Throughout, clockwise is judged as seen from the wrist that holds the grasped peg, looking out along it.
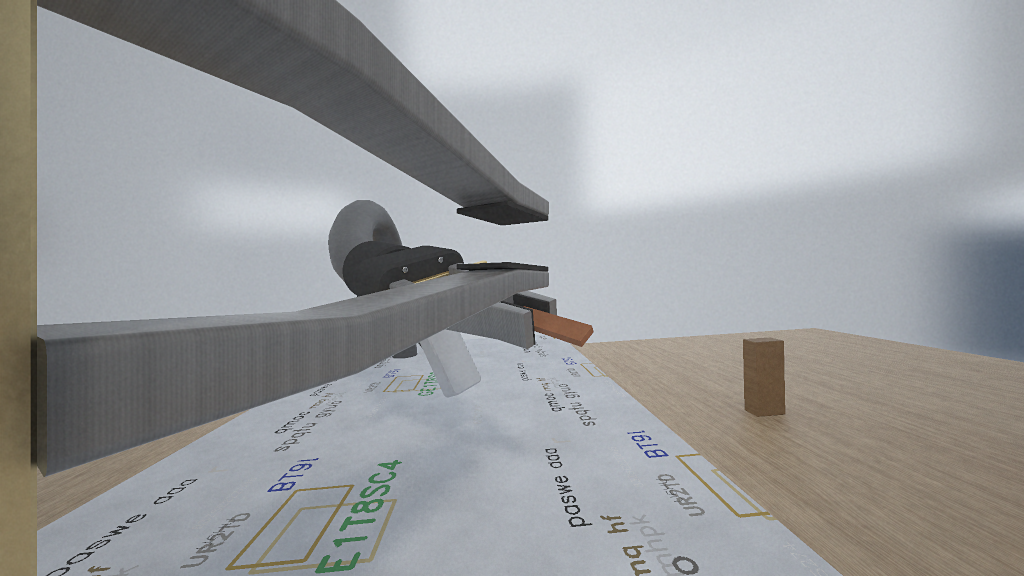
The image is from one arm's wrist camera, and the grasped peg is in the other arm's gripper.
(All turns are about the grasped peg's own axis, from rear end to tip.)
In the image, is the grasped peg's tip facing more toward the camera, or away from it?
Toward
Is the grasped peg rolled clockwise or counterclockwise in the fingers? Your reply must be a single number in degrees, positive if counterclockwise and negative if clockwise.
-21
